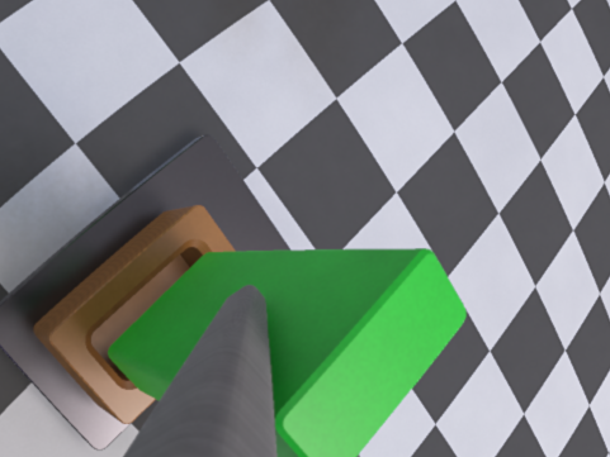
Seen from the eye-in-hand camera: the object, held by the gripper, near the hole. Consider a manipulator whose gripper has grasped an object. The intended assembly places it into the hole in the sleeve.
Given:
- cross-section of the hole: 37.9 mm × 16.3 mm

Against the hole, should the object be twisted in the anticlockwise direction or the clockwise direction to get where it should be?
clockwise

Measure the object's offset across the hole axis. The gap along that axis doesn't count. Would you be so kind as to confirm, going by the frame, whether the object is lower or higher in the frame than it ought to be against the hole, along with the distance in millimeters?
Lower, 1.2 mm

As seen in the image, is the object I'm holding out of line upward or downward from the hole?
downward
